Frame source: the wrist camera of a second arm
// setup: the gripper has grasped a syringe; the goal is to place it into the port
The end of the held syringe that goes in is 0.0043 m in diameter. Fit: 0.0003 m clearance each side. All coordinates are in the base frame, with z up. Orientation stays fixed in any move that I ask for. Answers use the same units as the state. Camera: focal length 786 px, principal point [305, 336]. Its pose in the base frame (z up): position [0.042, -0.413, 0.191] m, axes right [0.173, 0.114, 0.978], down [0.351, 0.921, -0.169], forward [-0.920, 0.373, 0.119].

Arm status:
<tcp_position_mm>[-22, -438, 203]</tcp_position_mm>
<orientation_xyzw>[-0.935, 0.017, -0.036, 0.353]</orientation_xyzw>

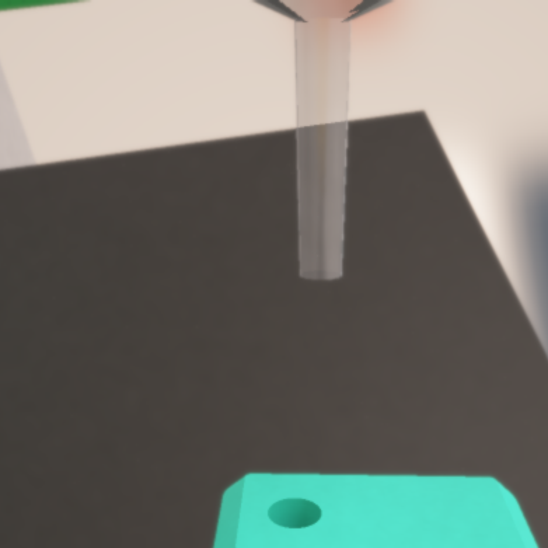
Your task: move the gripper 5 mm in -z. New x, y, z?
[-22, -438, 198]

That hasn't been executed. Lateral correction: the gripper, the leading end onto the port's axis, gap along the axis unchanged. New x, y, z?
[-21, -438, 201]
